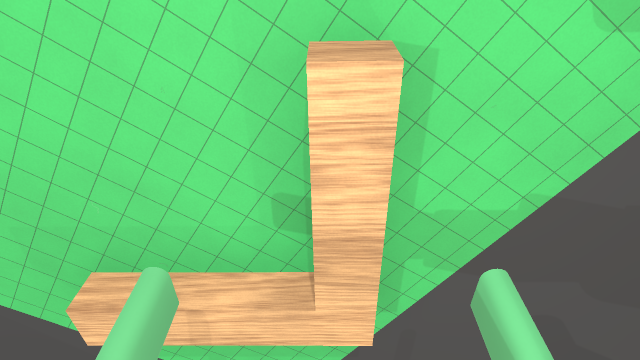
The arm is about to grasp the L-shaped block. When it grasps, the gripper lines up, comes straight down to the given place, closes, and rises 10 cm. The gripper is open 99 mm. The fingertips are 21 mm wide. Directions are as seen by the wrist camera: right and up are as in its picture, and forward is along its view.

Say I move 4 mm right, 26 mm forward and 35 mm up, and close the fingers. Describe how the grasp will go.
It's held firmly, and lifts cleanly.

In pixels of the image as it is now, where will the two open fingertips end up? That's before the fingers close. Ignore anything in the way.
(210, 183) and (457, 184)

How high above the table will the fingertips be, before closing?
9 mm

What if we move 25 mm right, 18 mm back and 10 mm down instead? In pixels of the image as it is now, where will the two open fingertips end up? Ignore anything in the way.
(237, 341) and (589, 344)
